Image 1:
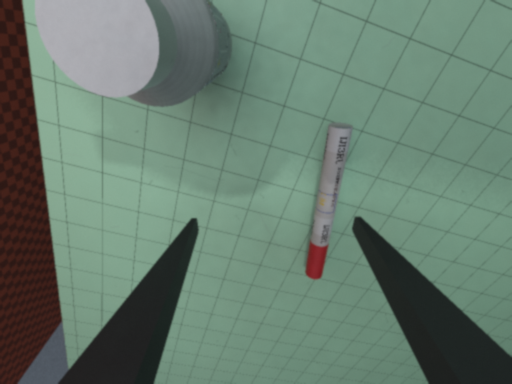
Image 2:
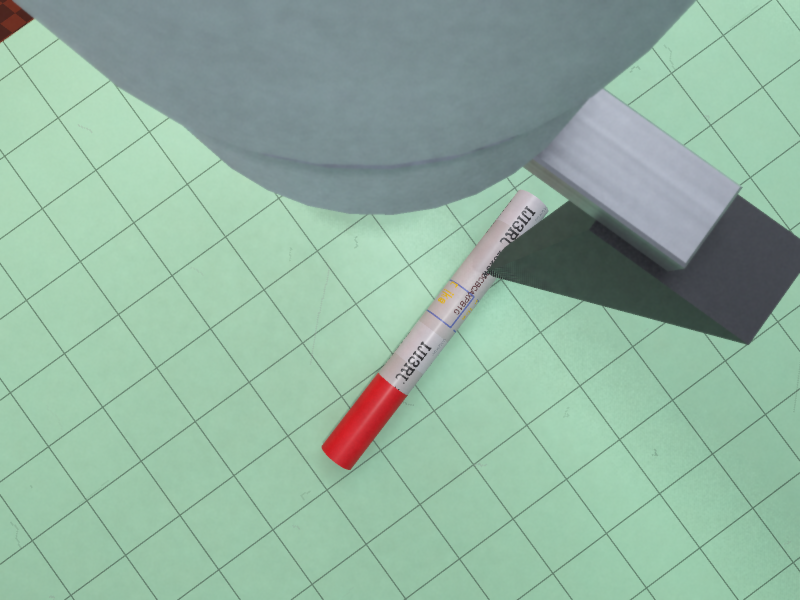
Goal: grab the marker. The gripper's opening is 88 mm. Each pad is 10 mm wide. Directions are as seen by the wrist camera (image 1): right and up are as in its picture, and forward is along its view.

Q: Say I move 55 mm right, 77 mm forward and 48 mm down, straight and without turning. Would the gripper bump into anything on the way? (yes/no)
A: no

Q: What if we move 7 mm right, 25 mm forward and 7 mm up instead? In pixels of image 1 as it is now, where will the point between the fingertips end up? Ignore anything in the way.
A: [282, 208]

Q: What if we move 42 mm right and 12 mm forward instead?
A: [342, 220]

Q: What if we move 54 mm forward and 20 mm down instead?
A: [270, 240]
